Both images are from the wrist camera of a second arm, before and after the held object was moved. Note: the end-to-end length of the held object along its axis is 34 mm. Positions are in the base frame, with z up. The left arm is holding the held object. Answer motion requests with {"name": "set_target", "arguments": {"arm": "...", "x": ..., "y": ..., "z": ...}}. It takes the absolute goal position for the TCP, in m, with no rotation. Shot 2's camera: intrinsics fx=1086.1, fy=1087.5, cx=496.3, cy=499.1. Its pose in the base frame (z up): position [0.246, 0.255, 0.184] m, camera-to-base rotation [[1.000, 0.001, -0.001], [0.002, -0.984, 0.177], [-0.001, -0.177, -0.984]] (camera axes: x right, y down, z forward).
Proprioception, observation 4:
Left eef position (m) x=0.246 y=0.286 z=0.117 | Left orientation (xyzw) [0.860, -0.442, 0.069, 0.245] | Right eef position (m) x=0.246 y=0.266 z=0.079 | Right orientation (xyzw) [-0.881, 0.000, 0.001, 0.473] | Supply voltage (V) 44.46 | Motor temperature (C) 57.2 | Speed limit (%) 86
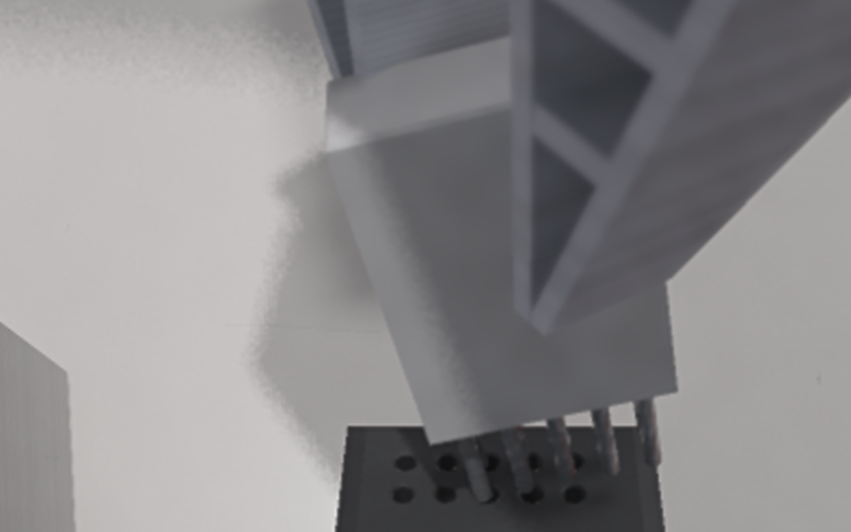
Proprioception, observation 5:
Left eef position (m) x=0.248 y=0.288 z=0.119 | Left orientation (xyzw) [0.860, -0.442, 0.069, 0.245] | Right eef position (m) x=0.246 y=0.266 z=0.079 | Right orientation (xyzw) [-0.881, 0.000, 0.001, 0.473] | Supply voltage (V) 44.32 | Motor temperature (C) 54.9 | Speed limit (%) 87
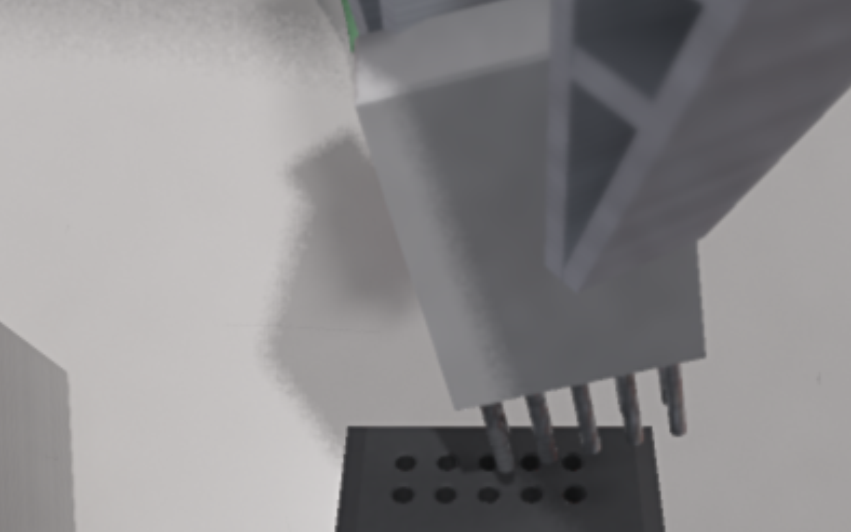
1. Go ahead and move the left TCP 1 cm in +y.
{"name": "set_target", "arguments": {"arm": "left", "x": 0.248, "y": 0.298, "z": 0.119}}
